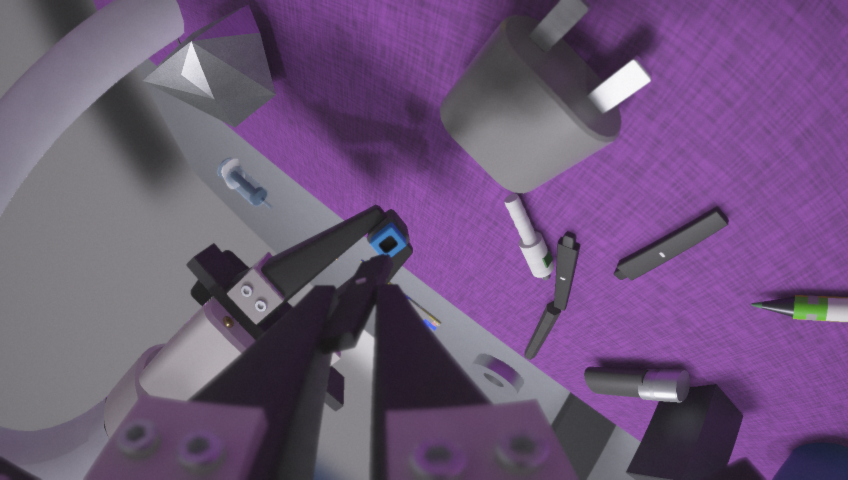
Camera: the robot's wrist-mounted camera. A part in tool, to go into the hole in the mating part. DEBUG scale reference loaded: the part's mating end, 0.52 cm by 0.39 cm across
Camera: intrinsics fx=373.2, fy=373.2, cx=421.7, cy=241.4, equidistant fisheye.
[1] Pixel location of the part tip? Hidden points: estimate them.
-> (379, 260)
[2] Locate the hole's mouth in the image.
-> (388, 244)
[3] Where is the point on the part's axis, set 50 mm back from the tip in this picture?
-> (346, 324)
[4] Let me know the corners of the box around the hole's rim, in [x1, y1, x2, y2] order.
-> [377, 234, 398, 254]
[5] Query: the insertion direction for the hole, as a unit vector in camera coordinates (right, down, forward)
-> [-0.09, -0.29, 0.95]
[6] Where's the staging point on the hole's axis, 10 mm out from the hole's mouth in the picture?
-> (388, 253)
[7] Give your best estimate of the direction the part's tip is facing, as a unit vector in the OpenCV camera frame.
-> [0.02, -0.21, 0.98]
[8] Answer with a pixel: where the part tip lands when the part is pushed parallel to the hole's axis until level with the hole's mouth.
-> (380, 247)
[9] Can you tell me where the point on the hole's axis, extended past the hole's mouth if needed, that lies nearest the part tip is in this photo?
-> (388, 257)
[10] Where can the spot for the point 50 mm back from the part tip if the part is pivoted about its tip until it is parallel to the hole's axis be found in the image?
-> (374, 343)
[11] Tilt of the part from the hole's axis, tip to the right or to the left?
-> Right
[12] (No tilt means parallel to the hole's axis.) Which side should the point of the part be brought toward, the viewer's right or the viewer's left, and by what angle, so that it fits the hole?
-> The viewer's left, 7°
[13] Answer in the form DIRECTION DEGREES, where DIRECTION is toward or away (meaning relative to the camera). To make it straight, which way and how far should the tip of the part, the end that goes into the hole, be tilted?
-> toward 5
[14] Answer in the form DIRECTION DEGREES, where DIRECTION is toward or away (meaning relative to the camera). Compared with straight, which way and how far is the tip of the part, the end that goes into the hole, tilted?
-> away 5
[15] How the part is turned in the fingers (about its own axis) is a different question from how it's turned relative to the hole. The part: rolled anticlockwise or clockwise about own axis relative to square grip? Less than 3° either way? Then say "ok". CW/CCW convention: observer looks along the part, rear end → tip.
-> Anticlockwise
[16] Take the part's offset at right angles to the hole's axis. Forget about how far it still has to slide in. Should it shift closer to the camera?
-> Yes
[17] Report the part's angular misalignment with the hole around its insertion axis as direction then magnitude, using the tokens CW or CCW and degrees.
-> CW 20
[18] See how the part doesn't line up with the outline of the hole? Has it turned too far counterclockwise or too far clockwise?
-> clockwise
